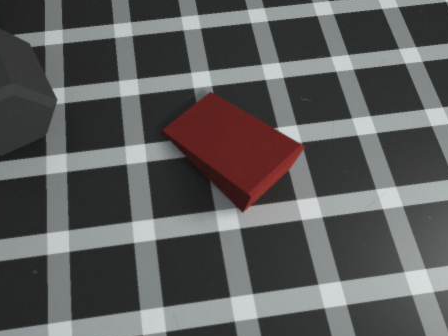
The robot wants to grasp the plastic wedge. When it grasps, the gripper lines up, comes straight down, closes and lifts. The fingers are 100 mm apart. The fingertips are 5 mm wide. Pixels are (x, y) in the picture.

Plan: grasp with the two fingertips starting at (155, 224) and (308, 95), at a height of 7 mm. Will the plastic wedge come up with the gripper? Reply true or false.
true
